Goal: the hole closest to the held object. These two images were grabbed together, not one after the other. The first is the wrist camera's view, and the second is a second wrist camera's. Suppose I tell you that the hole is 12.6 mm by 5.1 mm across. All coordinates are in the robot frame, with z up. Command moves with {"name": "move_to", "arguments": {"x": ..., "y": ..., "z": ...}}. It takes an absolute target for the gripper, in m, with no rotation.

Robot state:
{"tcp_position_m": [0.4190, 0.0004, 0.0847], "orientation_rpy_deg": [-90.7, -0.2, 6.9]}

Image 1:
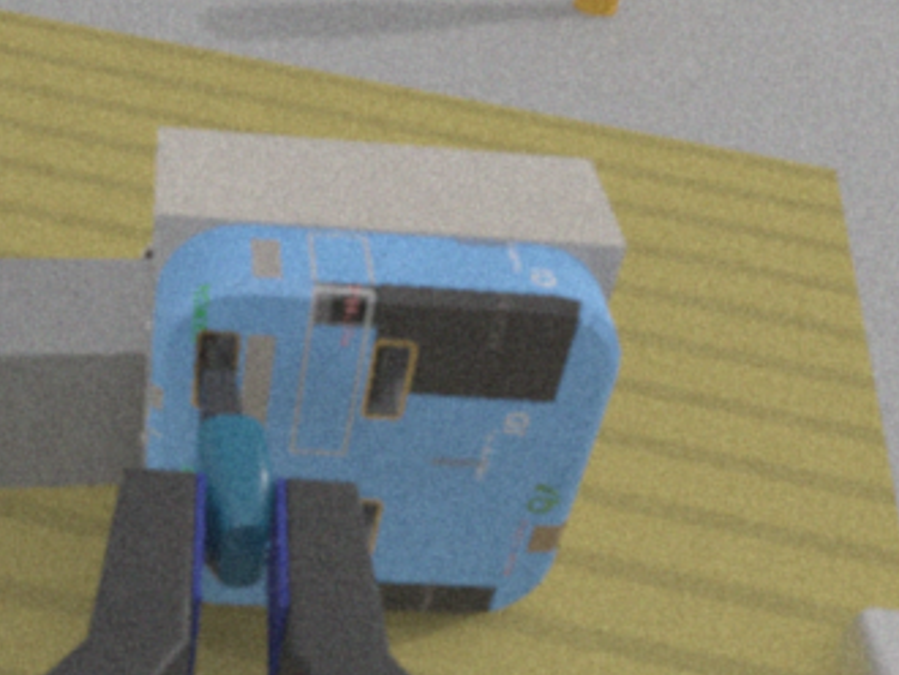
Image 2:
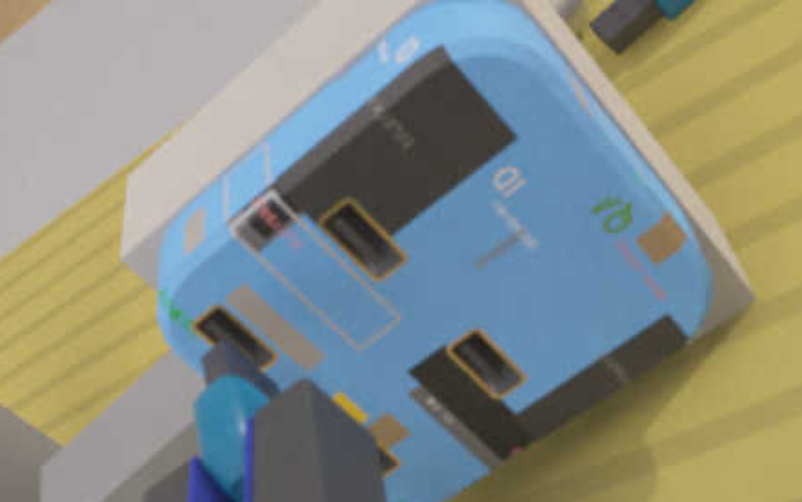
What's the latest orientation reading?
[-90.7, -0.2, 6.9]
